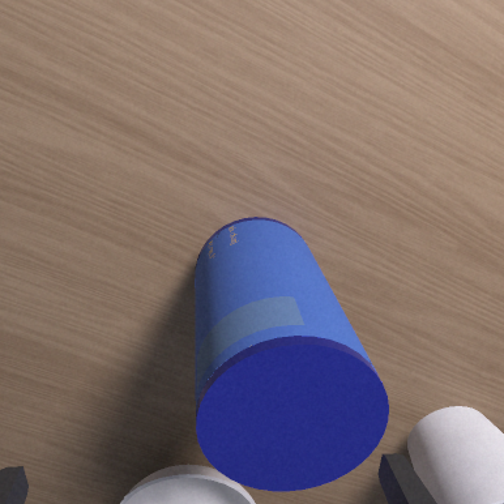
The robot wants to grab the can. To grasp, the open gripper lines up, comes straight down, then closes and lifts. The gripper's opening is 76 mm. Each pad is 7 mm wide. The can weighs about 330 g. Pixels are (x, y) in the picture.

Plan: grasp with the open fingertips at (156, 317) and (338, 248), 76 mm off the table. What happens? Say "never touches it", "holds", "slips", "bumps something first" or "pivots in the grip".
slips
